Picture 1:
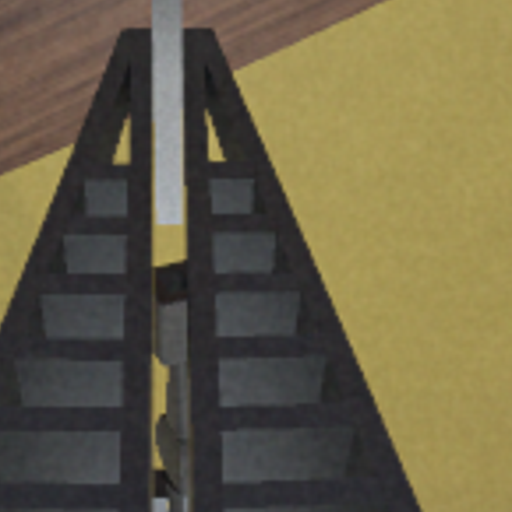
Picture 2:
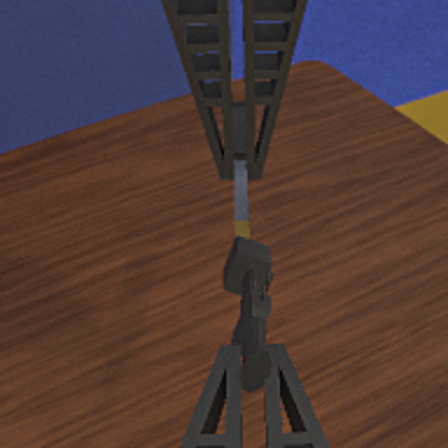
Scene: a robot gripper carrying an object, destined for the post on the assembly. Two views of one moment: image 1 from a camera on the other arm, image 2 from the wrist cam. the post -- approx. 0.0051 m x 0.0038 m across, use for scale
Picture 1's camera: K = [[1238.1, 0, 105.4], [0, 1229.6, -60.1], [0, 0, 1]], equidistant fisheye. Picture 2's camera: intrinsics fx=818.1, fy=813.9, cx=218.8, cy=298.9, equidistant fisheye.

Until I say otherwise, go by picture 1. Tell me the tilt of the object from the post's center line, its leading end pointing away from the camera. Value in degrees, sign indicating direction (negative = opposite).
+9.1
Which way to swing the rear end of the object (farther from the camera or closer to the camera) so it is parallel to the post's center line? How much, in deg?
farther, 9.1°
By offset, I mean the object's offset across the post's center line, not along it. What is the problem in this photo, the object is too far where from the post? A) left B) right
B
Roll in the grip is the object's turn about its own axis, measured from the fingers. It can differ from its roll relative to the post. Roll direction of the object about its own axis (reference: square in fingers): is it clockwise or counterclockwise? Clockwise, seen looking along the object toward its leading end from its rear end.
clockwise
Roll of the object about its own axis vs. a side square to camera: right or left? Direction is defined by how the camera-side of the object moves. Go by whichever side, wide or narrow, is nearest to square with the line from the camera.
right
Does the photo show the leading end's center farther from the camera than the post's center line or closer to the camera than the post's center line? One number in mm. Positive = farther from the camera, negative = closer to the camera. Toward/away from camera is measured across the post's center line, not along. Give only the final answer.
+0.5
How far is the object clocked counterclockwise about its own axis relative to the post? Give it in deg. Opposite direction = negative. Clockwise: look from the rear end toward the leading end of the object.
-21.6
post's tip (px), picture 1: (169, 213)
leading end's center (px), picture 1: (175, 281)
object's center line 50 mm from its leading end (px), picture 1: (181, 501)
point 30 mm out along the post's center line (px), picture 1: (170, 347)
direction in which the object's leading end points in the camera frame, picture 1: [-0.05, -0.94, -0.34]
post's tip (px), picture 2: (242, 229)
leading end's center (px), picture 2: (246, 258)
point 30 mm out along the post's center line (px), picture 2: (243, 288)
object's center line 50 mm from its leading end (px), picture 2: (253, 349)
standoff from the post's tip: 14.8 mm
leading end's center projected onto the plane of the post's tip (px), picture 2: (245, 230)
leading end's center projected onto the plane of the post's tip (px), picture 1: (175, 210)
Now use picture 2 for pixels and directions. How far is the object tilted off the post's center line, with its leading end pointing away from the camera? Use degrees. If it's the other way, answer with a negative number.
+9.1
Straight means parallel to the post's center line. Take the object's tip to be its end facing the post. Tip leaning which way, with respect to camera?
Away from the camera.
